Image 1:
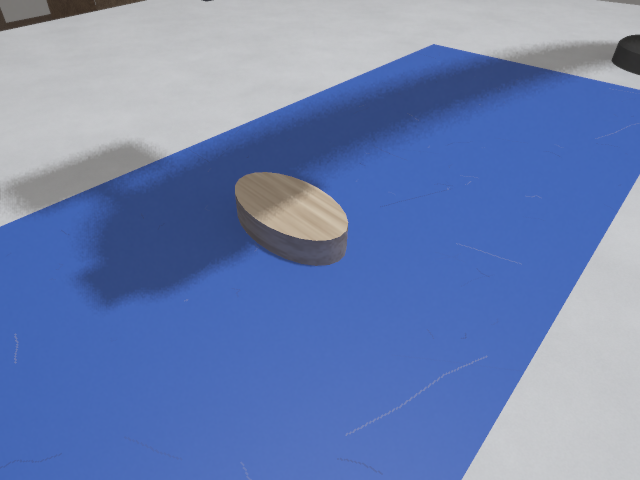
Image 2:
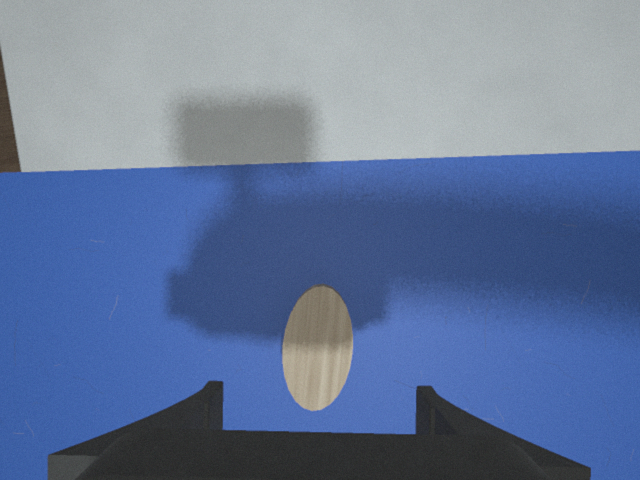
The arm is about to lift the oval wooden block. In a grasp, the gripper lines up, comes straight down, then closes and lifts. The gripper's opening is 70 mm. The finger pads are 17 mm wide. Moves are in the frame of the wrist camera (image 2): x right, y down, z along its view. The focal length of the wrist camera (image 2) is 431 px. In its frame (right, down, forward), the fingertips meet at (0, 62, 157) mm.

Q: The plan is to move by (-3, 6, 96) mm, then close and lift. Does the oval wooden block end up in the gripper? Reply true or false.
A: false

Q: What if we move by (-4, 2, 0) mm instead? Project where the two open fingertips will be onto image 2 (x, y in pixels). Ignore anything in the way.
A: (211, 413) and (403, 417)

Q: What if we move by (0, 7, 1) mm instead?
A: (224, 424) and (414, 428)

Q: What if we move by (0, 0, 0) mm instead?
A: (224, 407) and (416, 411)
